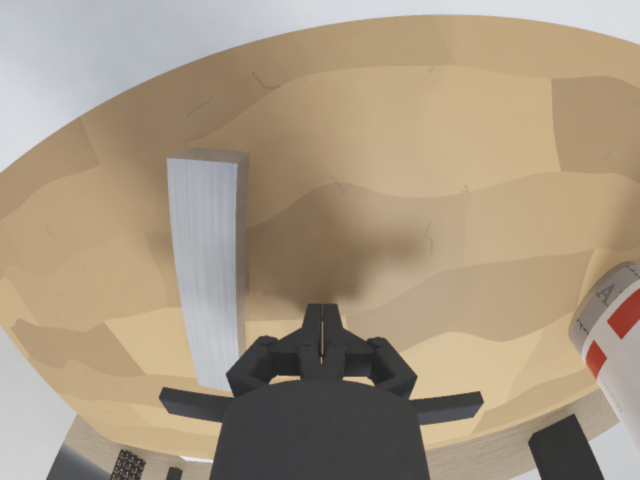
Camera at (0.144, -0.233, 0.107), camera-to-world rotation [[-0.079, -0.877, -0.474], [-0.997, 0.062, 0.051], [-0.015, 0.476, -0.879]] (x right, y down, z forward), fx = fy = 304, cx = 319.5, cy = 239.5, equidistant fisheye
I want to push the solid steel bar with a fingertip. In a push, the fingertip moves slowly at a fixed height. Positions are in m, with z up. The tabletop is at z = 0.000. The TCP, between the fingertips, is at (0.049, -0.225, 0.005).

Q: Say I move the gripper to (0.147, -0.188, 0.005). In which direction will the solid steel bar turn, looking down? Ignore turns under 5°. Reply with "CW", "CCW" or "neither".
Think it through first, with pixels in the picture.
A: The push goes from (322, 316) to (193, 99).
In the picture, it goes mostly up.
The center of mass is at (213, 296). Projected to the push's height, it's at (216, 291).
The push's line passes right of the center of mass.
Pushing up, right of the center of mass, turns it counterclockwise.
Answer: CCW

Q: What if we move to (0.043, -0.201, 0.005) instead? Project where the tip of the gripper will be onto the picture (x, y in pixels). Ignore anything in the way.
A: (272, 327)

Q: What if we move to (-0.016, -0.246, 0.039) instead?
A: (369, 442)
